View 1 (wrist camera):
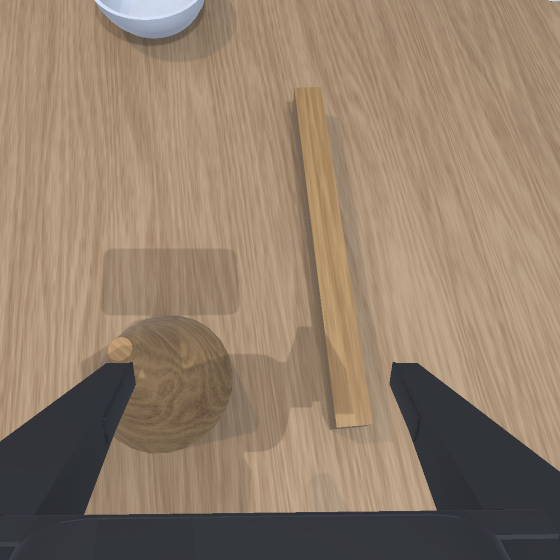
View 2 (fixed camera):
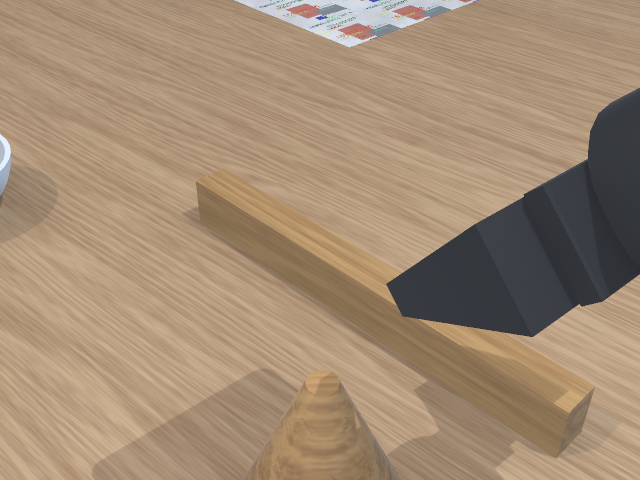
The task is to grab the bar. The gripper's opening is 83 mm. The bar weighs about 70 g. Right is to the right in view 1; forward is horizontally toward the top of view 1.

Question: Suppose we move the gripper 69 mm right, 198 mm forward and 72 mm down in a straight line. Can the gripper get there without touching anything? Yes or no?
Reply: Yes
